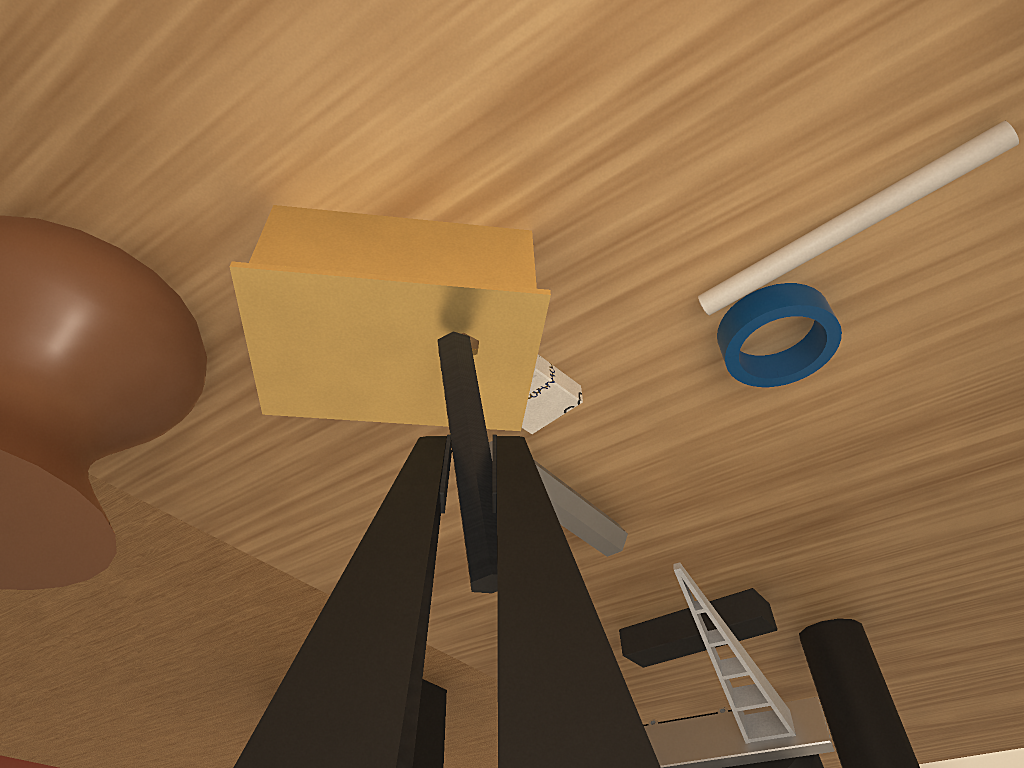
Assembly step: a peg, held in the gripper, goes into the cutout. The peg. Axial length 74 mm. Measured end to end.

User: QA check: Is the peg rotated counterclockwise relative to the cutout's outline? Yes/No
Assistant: Yes

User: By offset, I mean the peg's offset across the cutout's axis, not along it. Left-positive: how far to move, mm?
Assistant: -2.5 mm

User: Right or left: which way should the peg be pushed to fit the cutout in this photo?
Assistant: It should be pushed to the right.

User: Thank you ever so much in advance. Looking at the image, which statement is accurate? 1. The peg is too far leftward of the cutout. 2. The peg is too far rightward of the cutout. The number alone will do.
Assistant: 1

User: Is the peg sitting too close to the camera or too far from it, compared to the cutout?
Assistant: Too close

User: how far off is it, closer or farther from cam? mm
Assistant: closer, 5.5 mm

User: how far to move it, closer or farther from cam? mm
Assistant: farther, 5.5 mm

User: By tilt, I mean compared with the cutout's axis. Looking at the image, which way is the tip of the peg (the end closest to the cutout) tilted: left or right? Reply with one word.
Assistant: left

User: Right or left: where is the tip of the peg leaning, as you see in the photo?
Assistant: left

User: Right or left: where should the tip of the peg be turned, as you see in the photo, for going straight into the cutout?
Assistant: right

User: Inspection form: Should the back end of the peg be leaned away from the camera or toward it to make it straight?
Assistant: The back end should be leaned 3.6° toward the camera.

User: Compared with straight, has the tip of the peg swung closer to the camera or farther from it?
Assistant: closer
